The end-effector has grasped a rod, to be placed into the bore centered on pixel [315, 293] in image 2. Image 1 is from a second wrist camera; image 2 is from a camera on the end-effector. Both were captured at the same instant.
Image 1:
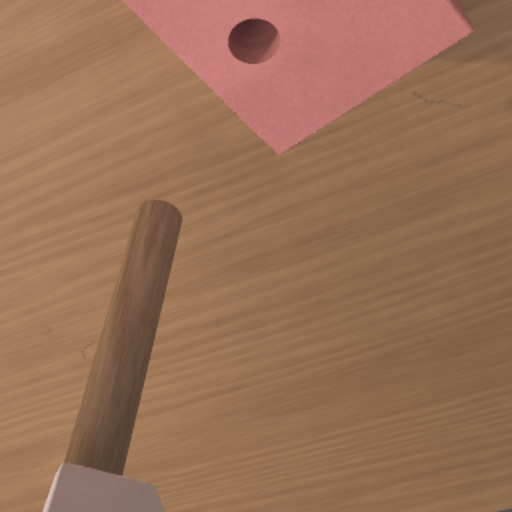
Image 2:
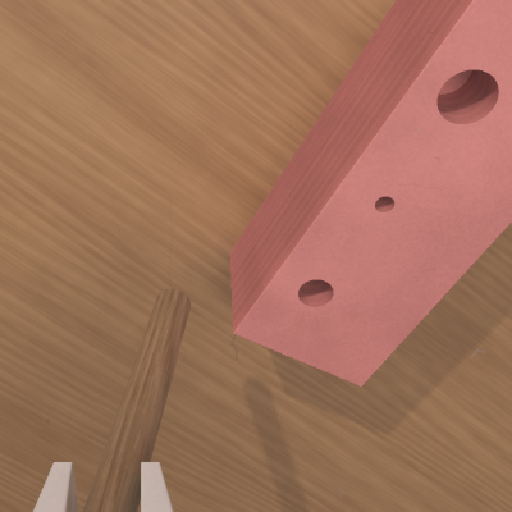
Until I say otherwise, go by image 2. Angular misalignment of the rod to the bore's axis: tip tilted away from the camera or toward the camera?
Away
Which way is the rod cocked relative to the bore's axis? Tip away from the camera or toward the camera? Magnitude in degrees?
Away, 6 degrees
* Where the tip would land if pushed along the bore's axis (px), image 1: [162, 185]
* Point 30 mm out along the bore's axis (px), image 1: [259, 146]
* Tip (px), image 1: [159, 214]
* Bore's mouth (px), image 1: [254, 41]
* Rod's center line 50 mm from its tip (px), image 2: [128, 453]
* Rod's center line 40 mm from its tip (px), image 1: [111, 398]
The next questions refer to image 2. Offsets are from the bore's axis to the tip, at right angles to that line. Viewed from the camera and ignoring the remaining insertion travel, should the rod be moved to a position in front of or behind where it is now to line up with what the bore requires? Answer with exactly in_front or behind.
behind
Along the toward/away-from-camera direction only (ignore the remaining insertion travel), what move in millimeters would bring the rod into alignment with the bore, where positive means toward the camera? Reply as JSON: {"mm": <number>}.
{"mm": -6.2}
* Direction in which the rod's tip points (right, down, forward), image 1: [0.21, -0.66, 0.72]
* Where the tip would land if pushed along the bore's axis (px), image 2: [175, 280]
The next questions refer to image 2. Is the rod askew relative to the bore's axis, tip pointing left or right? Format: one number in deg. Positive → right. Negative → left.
6
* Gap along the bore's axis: 8.7 mm
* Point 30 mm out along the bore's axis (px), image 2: [333, 378]
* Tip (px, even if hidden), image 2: [173, 302]
